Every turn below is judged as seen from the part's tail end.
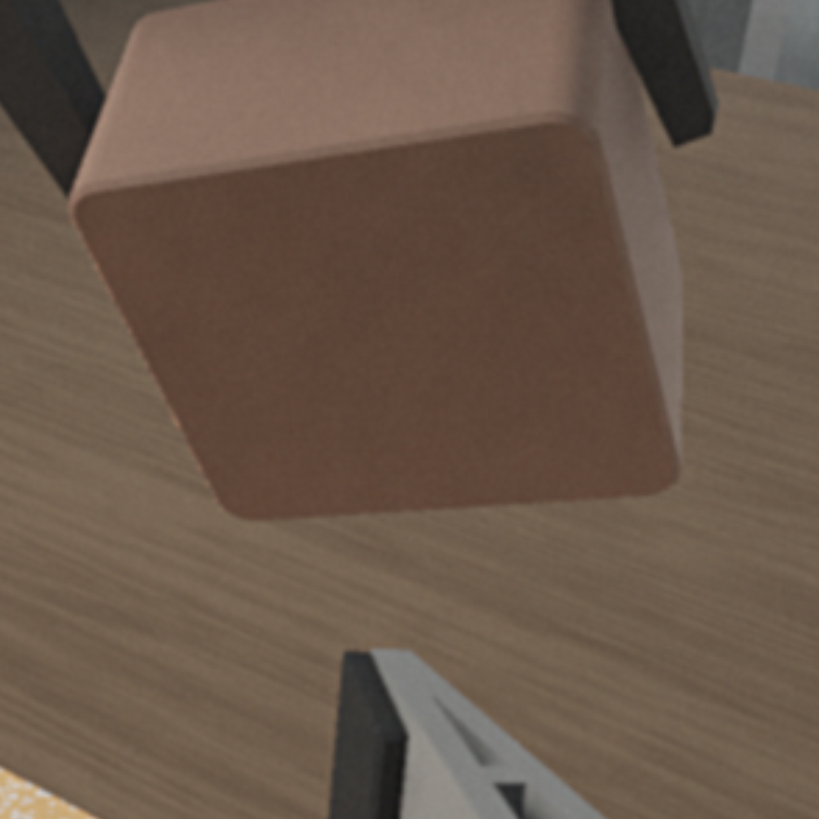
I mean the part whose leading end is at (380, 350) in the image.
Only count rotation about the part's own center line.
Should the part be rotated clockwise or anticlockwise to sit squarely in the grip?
Clockwise
